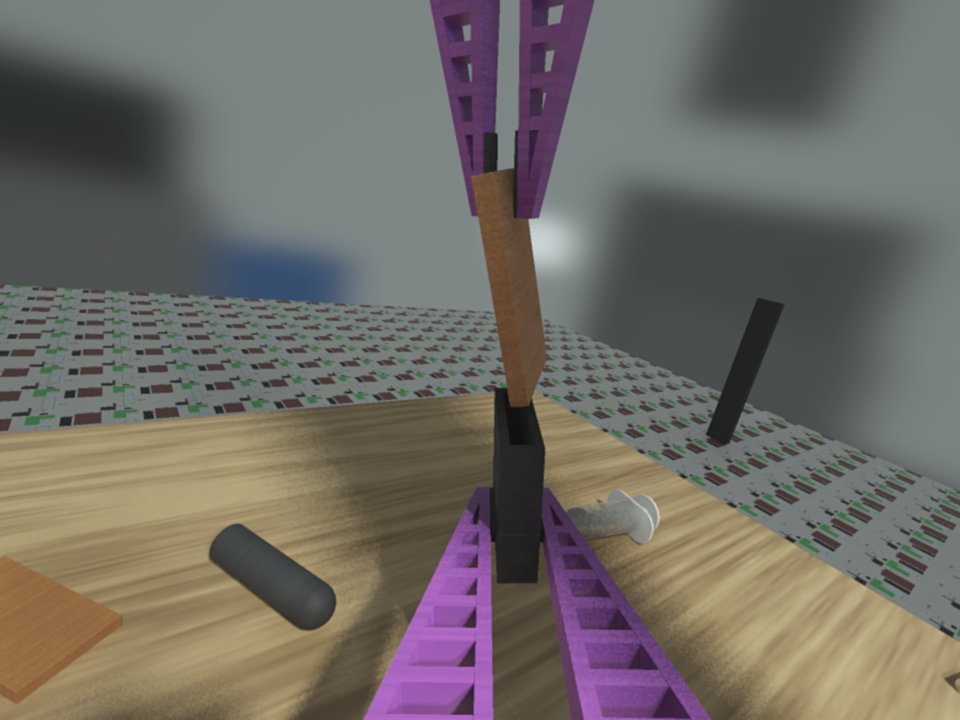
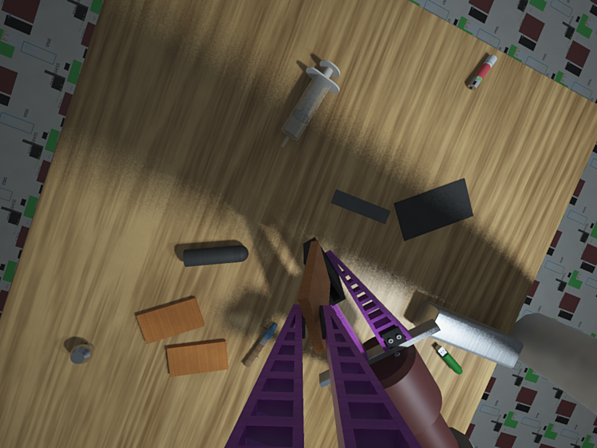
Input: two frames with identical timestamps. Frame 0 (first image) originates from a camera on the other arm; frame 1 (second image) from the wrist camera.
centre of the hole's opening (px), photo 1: [516, 413]
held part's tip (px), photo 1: [530, 380]
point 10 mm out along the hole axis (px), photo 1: [517, 384]
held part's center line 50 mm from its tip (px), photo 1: [508, 234]
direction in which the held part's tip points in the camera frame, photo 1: [0.17, 0.91, 0.37]
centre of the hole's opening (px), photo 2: [325, 281]
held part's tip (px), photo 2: [320, 262]
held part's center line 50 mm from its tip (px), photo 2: [315, 305]
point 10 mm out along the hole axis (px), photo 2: [326, 287]
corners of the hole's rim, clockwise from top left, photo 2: [308, 264], [316, 260], [340, 297], [333, 301]
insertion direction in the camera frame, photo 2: [0.01, -0.26, 0.97]
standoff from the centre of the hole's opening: 4.5 mm
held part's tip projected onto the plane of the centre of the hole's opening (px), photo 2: [320, 260]
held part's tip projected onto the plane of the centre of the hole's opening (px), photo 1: [530, 392]
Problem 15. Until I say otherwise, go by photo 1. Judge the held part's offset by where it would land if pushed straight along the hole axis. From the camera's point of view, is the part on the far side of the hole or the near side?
The far side
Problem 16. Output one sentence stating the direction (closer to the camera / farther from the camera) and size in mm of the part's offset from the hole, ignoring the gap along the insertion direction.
The part is 17.3 mm farther from the camera.
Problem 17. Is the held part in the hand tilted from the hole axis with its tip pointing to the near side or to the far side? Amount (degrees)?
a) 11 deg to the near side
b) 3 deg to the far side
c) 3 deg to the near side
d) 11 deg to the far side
b
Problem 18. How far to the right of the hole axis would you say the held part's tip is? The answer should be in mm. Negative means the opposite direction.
+4.2
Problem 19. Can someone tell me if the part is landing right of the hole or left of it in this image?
It's landing right of it.
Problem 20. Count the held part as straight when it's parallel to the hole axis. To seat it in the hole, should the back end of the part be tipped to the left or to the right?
right
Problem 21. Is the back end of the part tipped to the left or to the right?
left
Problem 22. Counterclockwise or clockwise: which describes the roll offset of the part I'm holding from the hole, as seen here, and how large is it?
Clockwise, 17°.
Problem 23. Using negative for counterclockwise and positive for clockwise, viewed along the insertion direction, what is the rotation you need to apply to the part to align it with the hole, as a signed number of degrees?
-17°
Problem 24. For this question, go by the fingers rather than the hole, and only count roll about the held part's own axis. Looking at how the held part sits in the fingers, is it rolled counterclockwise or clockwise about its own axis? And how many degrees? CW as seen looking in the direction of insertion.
counterclockwise, 17 deg
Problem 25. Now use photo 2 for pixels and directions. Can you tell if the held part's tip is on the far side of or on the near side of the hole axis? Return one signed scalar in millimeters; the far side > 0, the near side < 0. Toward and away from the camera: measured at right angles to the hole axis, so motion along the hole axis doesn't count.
-17.8
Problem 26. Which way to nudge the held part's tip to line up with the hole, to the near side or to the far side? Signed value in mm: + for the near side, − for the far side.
-17.8
